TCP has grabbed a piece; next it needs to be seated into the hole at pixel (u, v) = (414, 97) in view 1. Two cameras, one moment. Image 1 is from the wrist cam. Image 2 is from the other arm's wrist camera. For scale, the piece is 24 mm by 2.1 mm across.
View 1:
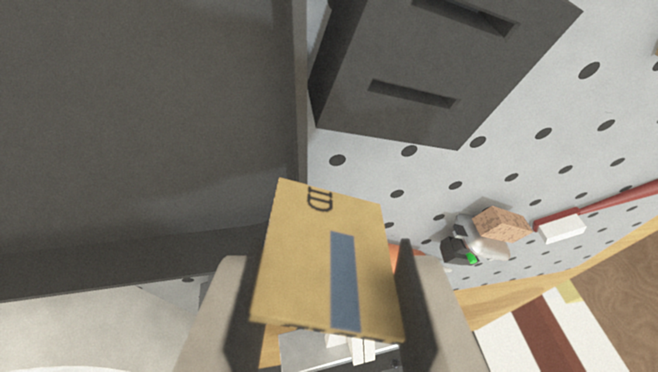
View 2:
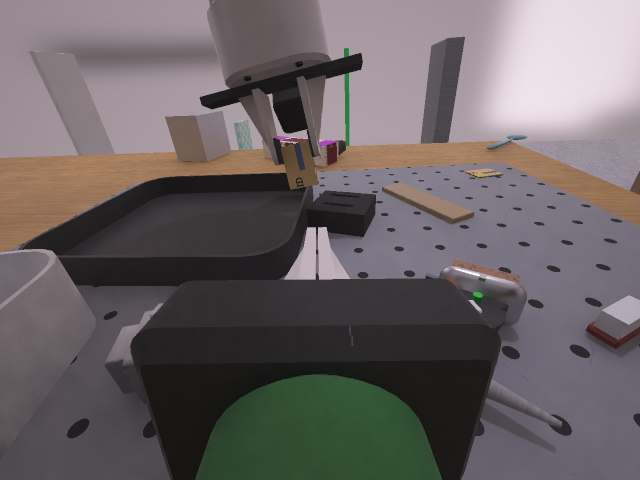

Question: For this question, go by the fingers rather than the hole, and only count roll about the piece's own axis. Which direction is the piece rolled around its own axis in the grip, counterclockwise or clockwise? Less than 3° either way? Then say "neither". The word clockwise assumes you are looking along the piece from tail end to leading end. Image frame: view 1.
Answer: clockwise

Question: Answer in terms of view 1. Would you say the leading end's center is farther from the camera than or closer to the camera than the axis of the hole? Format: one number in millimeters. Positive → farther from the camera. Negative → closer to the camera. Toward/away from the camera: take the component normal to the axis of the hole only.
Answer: 0

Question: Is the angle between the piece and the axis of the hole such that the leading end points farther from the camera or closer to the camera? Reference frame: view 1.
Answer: farther

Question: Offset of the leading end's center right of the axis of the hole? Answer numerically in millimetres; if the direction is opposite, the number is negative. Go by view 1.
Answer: -26

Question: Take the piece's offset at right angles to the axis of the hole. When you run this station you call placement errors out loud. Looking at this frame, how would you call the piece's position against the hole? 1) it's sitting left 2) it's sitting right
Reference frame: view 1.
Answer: 1

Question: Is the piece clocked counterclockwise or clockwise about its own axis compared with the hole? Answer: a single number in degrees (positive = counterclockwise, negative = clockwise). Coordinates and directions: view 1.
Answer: 0

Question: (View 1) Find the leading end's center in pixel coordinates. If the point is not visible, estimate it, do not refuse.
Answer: [330, 193]

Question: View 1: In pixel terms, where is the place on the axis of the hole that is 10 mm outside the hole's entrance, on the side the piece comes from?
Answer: [429, 123]

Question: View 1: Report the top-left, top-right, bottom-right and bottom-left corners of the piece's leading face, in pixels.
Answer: [279, 176], [380, 203], [376, 209], [277, 184]

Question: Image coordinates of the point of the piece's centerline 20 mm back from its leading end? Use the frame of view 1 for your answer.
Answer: [329, 265]

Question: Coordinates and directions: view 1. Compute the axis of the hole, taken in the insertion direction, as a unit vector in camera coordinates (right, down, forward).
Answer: [-0.17, -0.79, 0.59]

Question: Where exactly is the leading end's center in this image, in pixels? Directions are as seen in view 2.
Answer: [304, 187]

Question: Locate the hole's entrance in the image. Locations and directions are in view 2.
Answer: [337, 204]

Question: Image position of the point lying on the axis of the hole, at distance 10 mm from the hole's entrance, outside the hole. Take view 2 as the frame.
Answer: [337, 192]

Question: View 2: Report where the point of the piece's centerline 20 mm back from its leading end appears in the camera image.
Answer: [298, 160]

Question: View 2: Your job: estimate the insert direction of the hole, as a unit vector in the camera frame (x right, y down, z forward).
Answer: [0.06, 0.87, 0.48]

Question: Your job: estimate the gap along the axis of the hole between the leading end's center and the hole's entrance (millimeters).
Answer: 19

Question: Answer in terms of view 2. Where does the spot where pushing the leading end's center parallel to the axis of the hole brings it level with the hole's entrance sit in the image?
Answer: [306, 210]

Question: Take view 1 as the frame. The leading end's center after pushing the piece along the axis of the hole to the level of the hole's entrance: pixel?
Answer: [317, 136]

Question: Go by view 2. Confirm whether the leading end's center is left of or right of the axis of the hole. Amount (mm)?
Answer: 25 mm left

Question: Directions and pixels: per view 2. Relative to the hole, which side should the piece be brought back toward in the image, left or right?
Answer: Right
